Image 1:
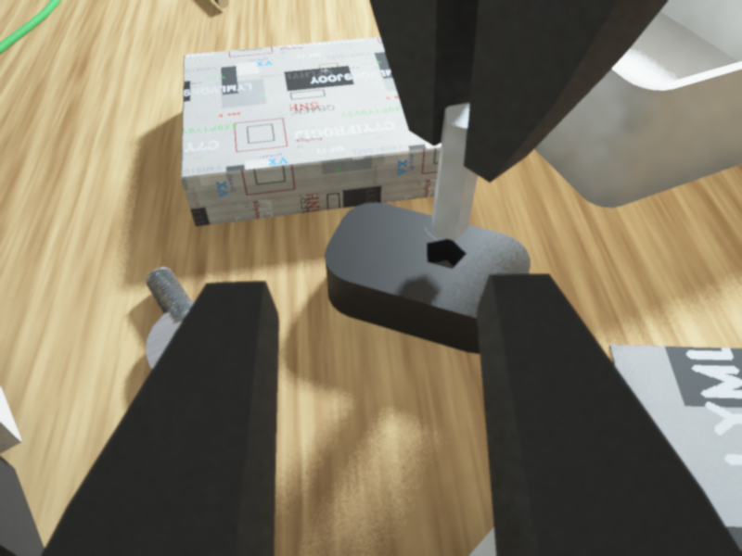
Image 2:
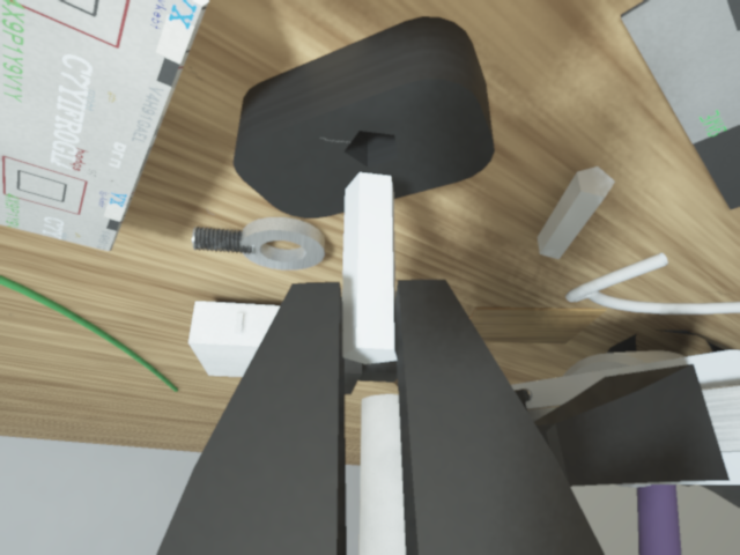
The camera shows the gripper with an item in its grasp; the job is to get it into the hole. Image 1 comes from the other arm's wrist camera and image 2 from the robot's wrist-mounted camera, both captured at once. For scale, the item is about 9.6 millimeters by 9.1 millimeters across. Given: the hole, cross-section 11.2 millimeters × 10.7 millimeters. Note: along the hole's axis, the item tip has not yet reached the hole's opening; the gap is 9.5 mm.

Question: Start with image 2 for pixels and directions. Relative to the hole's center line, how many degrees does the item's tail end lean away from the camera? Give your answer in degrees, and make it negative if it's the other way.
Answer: 0
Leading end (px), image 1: (448, 226)
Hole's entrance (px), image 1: (444, 253)
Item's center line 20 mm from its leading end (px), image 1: (457, 165)
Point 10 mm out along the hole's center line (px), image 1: (448, 226)
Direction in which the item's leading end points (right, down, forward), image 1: [-0.01, 0.64, 0.77]
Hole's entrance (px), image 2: (372, 149)
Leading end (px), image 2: (371, 187)
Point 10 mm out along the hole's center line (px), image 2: (372, 190)
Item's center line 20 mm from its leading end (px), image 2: (370, 281)
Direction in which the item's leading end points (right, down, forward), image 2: [0.01, -0.90, 0.43]
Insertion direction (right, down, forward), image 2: [0.01, -0.91, 0.42]
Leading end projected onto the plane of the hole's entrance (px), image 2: (371, 148)
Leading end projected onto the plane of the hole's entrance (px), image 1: (444, 252)
